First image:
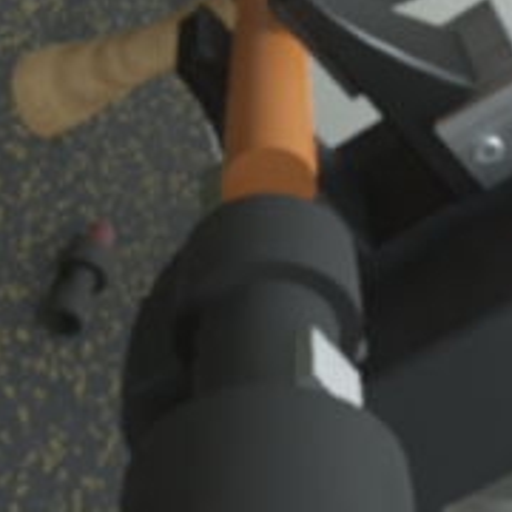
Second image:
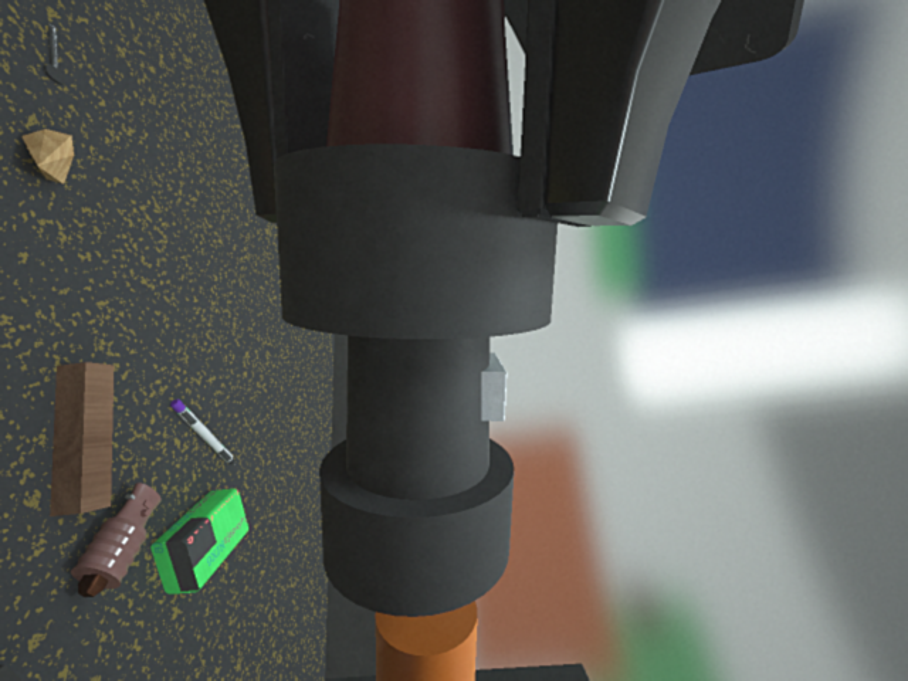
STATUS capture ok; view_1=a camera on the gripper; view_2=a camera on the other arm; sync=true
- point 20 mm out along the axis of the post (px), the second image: (429, 444)
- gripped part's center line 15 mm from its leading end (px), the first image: (267, 386)
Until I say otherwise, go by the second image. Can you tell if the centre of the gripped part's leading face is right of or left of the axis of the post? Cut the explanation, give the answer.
left
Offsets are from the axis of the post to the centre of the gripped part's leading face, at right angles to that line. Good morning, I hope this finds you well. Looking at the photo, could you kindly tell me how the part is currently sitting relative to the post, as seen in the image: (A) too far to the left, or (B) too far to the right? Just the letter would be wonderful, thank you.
A
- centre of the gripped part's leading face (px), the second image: (417, 544)
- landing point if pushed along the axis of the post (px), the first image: (268, 198)
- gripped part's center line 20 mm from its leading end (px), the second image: (419, 359)
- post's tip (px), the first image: (269, 186)
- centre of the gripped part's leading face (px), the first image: (268, 260)
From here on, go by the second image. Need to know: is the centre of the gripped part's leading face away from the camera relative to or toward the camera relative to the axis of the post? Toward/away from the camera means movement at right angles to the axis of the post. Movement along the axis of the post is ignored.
toward
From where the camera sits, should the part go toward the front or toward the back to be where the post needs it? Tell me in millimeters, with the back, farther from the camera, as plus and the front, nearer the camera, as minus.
+1.4 mm
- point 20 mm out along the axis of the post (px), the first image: (268, 330)
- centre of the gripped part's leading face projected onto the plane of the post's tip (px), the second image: (416, 620)
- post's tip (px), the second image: (426, 609)
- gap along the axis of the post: 9.4 mm
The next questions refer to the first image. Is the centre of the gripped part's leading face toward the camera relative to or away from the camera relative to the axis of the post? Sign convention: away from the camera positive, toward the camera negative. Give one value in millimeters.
1.8
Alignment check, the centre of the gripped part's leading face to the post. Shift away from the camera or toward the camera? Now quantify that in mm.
toward, 1.8 mm
